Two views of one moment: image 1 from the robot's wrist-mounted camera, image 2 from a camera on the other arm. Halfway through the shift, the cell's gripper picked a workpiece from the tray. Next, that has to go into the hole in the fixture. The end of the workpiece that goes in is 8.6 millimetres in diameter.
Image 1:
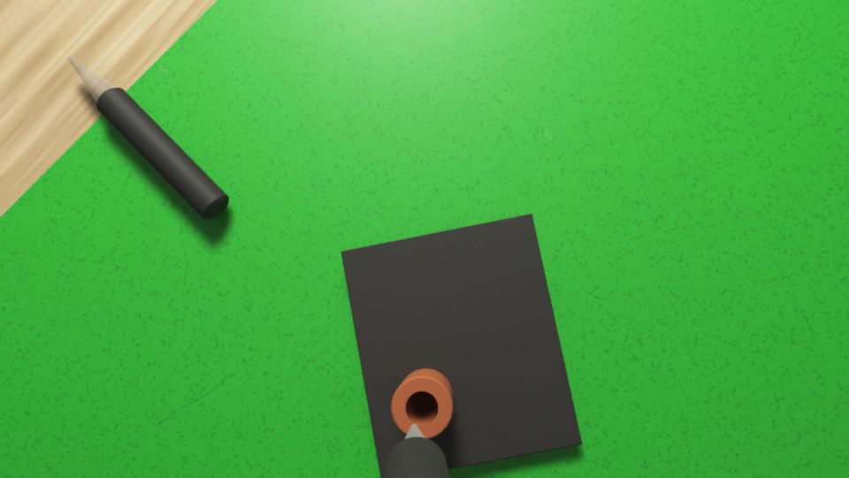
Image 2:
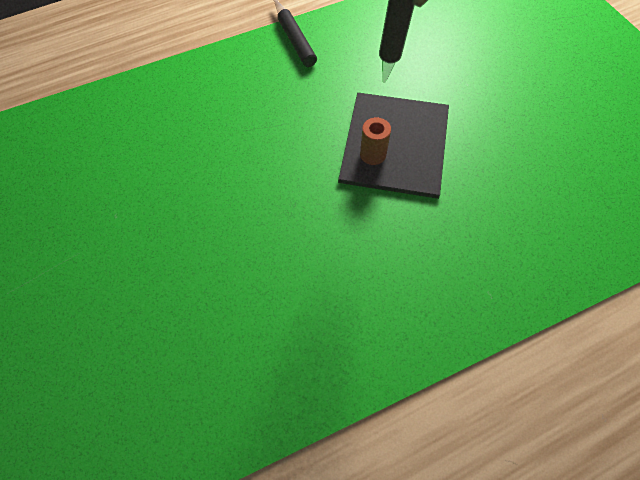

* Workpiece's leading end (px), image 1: (414, 427)
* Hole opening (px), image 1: (421, 407)
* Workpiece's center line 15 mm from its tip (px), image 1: (415, 451)
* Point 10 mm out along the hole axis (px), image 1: (420, 413)
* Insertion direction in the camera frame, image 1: [0.05, 0.12, 0.99]
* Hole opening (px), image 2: (376, 128)
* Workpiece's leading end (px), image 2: (384, 81)
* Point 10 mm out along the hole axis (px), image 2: (378, 117)
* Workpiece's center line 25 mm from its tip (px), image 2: (391, 50)
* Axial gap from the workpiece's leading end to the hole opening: 37.8 mm
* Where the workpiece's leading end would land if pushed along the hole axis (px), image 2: (377, 127)
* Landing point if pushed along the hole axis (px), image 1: (422, 404)
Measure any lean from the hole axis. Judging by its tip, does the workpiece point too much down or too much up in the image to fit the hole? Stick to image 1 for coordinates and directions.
up
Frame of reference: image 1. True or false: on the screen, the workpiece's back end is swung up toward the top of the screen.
False
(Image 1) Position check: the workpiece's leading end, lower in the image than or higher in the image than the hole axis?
Higher
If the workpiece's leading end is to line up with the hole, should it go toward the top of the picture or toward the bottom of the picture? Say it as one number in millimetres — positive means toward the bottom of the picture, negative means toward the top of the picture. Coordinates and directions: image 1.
1.1
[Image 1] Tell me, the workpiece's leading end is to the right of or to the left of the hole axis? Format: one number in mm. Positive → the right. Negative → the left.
0.2
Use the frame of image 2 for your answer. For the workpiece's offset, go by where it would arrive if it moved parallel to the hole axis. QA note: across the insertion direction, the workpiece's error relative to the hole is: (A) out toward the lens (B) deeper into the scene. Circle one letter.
B
